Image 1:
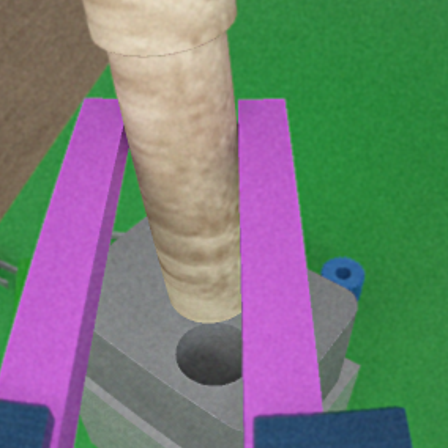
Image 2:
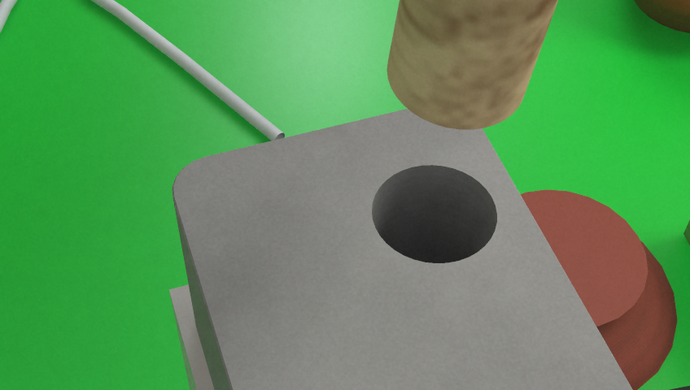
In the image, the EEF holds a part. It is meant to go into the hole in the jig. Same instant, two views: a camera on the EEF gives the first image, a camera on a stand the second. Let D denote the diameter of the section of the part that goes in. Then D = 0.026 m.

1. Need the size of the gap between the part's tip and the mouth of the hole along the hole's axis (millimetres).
38 mm
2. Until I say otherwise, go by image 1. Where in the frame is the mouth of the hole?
(214, 353)
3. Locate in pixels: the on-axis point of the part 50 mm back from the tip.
(189, 168)
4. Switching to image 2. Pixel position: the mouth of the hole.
(434, 212)
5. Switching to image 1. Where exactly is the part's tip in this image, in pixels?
(212, 292)
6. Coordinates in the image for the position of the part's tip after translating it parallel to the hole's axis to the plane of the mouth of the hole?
(214, 356)
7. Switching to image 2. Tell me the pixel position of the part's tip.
(454, 83)
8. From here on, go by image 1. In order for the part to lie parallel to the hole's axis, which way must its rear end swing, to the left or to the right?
Right
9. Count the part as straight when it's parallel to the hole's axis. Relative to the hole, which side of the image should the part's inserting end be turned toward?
Left
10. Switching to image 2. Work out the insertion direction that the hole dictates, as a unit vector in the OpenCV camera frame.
[-0.01, 0.63, 0.77]
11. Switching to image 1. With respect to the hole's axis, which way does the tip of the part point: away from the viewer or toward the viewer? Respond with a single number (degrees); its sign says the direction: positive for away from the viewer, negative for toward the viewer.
0
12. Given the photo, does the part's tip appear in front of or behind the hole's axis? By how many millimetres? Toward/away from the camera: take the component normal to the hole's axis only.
In front, 1 mm
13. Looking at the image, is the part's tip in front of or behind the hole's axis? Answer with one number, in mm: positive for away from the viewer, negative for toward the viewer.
-1
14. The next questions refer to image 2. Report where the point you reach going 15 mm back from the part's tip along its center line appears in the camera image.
(469, 25)
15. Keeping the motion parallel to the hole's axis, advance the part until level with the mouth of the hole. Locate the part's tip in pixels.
(437, 208)
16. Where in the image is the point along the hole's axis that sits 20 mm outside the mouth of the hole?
(442, 150)
